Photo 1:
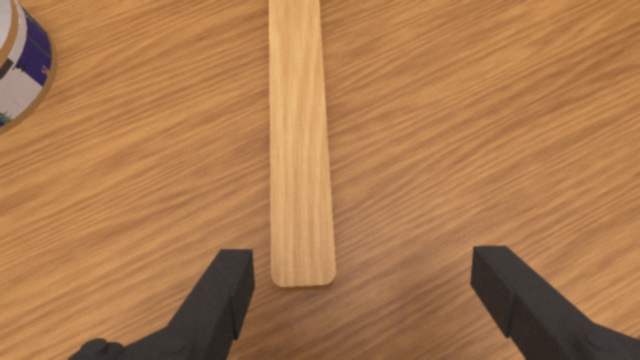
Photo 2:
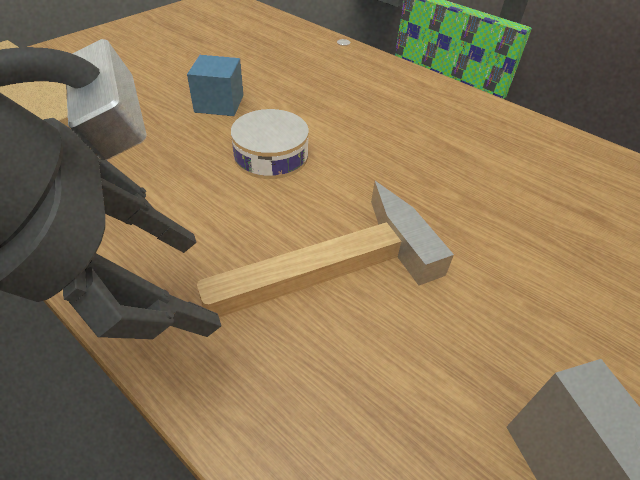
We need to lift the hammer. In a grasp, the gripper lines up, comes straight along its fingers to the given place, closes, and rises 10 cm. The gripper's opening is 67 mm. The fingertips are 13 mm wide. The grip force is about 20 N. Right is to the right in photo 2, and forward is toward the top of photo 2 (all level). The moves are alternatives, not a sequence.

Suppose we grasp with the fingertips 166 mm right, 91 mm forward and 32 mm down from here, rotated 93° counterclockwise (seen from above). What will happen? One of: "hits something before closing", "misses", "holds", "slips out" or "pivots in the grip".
holds

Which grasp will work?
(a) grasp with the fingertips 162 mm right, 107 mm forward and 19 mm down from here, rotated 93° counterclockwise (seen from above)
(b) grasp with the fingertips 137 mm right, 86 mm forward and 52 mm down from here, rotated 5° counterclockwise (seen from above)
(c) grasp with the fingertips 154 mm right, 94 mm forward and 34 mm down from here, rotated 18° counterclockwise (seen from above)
(b)

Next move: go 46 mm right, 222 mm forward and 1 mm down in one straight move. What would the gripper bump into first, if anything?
Nothing

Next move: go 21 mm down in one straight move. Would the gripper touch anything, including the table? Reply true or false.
false

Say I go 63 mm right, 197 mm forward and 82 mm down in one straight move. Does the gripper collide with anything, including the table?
Yes.
